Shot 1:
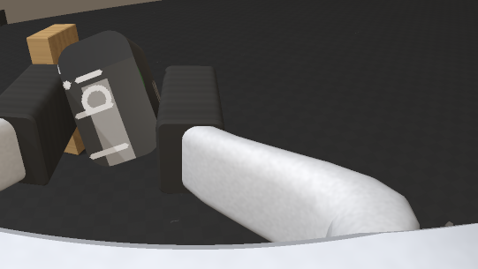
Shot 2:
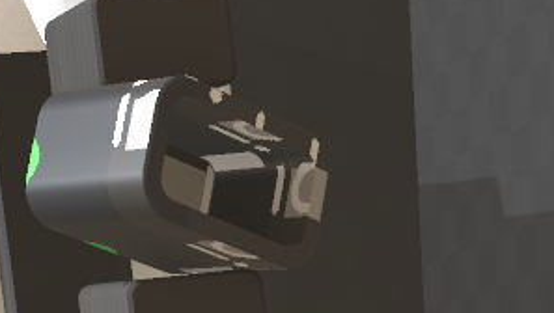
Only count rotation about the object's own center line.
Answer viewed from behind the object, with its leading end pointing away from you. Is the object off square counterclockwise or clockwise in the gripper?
Counterclockwise
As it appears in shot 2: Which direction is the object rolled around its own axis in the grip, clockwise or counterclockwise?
Clockwise
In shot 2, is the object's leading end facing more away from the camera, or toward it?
Toward
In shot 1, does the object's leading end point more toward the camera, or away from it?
Away
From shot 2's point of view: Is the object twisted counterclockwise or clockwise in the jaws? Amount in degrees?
Clockwise, 21°
